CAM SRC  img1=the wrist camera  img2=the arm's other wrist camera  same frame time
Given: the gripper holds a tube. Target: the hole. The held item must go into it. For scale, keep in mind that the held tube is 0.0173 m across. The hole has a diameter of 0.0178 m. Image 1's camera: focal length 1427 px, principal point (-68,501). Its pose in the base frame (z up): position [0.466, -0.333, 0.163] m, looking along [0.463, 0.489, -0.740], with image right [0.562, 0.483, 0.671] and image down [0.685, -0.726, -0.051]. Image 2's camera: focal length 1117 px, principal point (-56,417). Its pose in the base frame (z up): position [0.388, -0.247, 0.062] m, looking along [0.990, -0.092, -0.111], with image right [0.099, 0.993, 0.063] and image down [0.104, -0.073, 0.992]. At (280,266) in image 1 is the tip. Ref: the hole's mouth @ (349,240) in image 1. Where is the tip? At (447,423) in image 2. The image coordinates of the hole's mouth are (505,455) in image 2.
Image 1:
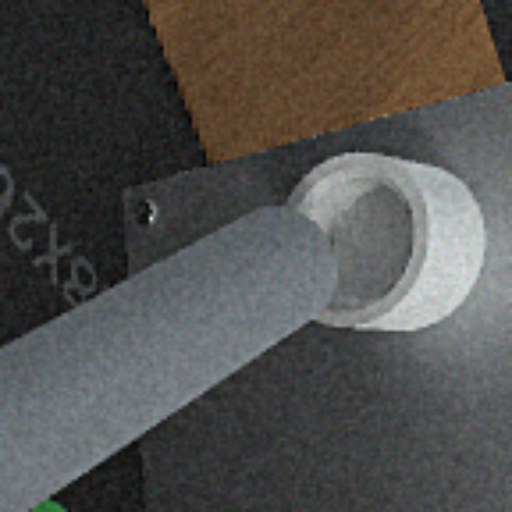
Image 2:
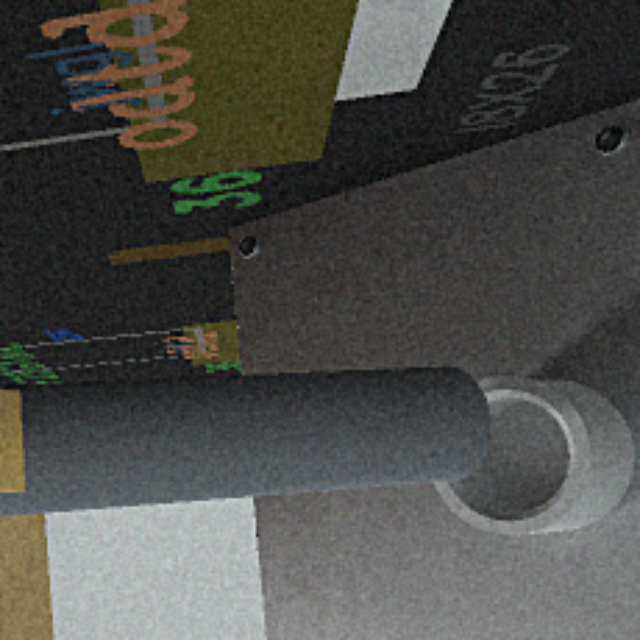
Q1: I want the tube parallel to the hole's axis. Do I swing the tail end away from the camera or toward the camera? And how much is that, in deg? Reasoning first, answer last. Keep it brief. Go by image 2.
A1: If it were straight, the tube would be seen about 27° from end-on
It's seen about 48° from end-on
Its tail end leans 48 - 27 = 21° away from the camera, so its tip points toward the camera
Final answer: 21° toward
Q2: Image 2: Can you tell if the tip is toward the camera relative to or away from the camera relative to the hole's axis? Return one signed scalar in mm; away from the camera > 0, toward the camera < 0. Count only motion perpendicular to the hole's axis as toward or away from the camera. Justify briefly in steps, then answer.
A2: Image 2: tip at (447,423), hole at (505,455)
Image 1: tip at (280,266), hole at (349,240)
Let g be the gap along the axis, d the offset away from image 2's camera, and s the offset downward in image 2
s ≈ -4.7 mm
In image 2 it looks 7.7 mm out along the axis: 0.42 g + 0.91 d + 0.03 s = 7.7
In image 1 it looks 8.5 mm out along the axis: 0.53 g - 0.15 d - 0.83 s = 8.5
Solving: g = 9.8 mm, d = 4.1 mm
Final answer: 4.1
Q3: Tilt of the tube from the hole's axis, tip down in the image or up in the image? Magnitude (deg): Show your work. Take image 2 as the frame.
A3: Tip at (447,423)
50 mm back along its center line: (151,441)
If it were straight, that would be at (244,416)
The difference has a component of 25.6 px down in the image
At about 7.64 px/mm, that's 25.6 / 7.64 = 3.4 mm
Its tail end leans asin(3.4 / 50) = 4° that way, so its tip points up in the image
Final answer: 4° up
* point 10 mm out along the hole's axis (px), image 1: (309,234)
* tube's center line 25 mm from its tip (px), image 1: (185,324)
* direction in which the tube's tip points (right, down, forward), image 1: [0.65, -0.40, 0.65]
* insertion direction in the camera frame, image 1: [0.74, -0.05, 0.67]
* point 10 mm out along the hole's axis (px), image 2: (473,455)
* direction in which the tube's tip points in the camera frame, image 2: [0.95, -0.05, 0.30]
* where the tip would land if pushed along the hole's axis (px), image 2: (479,424)
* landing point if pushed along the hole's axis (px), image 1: (318,270)
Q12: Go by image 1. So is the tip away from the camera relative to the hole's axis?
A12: yes
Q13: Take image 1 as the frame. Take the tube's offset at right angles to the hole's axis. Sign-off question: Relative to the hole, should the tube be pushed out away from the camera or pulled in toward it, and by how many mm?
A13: In toward the camera, 4.0 mm
